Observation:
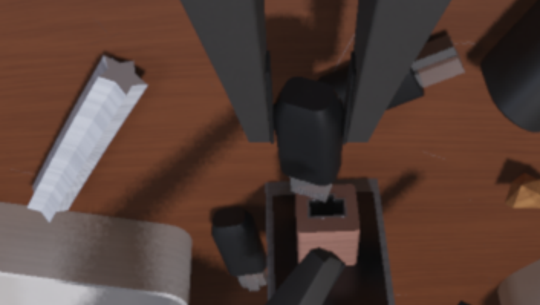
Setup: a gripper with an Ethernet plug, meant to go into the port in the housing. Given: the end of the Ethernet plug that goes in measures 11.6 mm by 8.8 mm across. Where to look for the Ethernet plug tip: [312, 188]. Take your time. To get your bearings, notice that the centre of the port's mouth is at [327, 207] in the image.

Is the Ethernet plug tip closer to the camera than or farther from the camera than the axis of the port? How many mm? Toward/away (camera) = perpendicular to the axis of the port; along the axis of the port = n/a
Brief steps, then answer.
Leading end at [312, 188], port at [327, 207]
Gap along the axis ≈ 10.4 mm
Pushed straight in, it lands at [312, 208]
Its miss has a component of 0.4 px closer to the camera
Scale that way ≈ 2.35 px/mm
Offset = 0.4 / 2.35 = 0.2 mm
Final answer: Closer, 0.2 mm

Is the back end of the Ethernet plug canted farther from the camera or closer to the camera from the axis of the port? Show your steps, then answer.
Leading end at [312, 188]
50 mm back along its center line: [307, 94]
If it were straight, that would be at [312, 70]
The difference has a component of 21.8 px closer to the camera
At about 2.49 px/mm, that's 21.8 / 2.49 = 8.8 mm
Its back end leans asin(8.8 / 50) = 10° that way, so its leading end points farther from the camera
Final answer: Closer

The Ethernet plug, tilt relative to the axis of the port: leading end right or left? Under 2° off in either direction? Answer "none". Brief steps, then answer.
Leading end at [312, 188]
50 mm back along its center line: [307, 94]
If it were straight, that would be at [312, 70]
The difference has a component of 4.2 px left
At about 3.82 px/mm, that's 4.2 / 3.82 = 1.1 mm
Its back end leans asin(1.1 / 50) = 1° that way, so its leading end points right
Final answer: none

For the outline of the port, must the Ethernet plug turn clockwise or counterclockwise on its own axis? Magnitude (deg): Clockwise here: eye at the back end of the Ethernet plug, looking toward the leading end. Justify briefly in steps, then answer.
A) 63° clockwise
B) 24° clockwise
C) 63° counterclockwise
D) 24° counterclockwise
Across its leading end, its midline runs from [295, 183] to [328, 193]
Matched to the port, that would run from [294, 189] to [329, 187]
So it's rolled about 24° clockwise
Final answer: D

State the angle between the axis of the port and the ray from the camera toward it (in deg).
38°

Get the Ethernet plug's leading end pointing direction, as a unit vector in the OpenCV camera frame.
[0.05, 0.37, 0.93]

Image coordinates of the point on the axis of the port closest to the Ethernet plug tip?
[327, 188]

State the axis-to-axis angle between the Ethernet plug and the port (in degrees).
10°
